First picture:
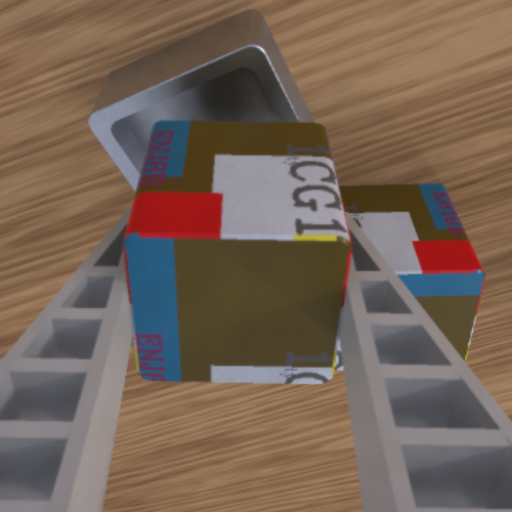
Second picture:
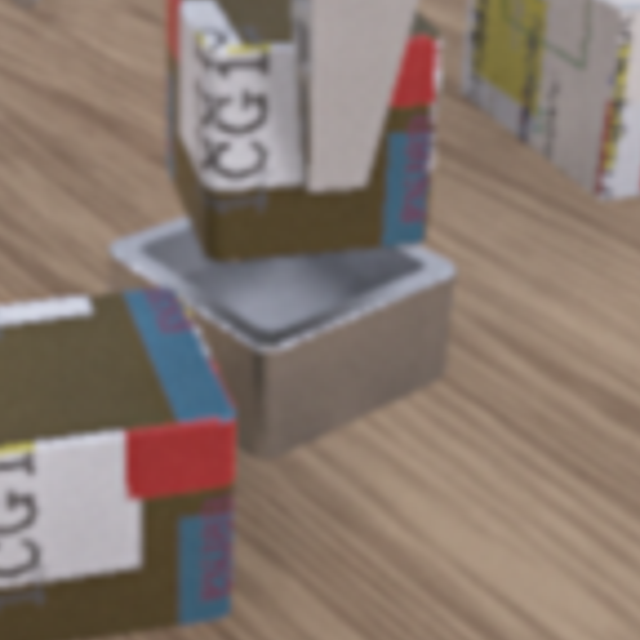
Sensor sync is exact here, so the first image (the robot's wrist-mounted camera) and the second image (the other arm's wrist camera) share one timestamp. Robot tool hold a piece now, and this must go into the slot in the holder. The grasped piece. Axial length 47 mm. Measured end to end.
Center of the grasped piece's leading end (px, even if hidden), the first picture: [238, 190]
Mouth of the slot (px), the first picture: [213, 156]
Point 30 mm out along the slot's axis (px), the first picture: [208, 218]
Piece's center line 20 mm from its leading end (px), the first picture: [237, 236]
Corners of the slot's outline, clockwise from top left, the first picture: [105, 125], [250, 62], [314, 186], [182, 235]
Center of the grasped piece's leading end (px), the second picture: [292, 204]
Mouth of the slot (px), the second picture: [281, 256]
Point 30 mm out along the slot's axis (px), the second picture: [285, 137]
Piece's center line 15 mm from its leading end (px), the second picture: [294, 143]
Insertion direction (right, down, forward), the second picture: [0.02, 0.85, 0.52]
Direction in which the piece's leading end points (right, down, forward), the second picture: [0.02, 0.85, 0.52]
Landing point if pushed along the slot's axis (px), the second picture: [289, 273]
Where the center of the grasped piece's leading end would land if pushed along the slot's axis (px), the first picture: [238, 157]
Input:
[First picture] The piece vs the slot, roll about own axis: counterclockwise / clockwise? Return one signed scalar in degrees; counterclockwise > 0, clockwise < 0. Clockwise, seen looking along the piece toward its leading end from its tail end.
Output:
-27
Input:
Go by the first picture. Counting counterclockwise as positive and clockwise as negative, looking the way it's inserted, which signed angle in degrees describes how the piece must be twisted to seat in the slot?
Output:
27°
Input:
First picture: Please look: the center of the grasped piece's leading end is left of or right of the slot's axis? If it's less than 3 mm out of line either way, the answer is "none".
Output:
Right
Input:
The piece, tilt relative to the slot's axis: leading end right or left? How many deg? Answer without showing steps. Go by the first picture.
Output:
0°
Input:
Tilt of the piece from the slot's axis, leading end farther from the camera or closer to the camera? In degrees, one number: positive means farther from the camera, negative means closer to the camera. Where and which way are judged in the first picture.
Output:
0
